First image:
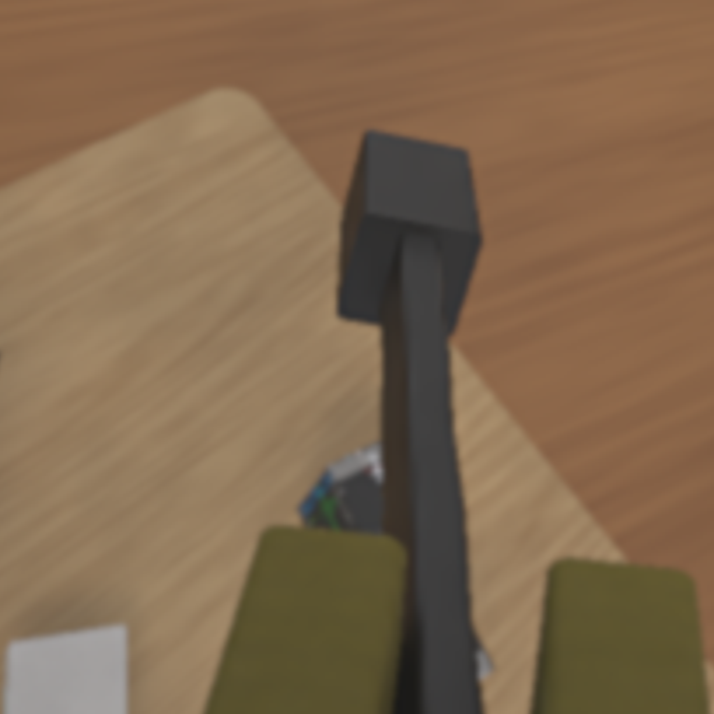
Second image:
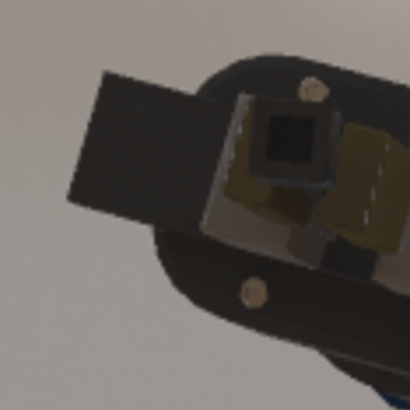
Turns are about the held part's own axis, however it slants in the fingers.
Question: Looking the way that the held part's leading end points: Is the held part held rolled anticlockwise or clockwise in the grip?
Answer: clockwise

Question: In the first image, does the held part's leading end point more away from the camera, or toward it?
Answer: away

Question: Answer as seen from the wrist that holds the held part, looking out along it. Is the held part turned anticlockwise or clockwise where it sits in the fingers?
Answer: clockwise

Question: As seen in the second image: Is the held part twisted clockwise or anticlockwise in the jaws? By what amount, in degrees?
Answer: 11.0° anticlockwise
